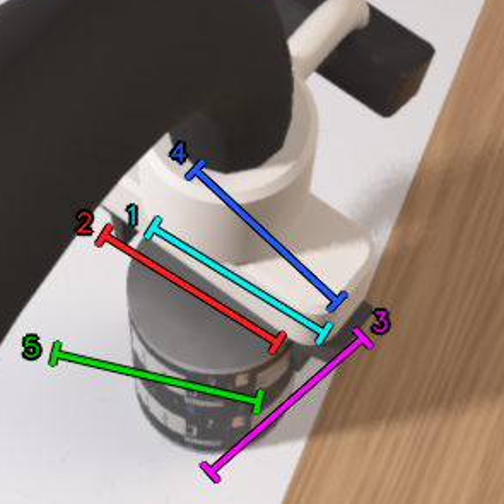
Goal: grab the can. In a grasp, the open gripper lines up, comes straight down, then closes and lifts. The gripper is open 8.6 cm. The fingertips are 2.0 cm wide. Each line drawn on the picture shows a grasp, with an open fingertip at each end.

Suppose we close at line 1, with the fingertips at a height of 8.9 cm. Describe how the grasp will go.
It's held firmly, and lifts cleanly.
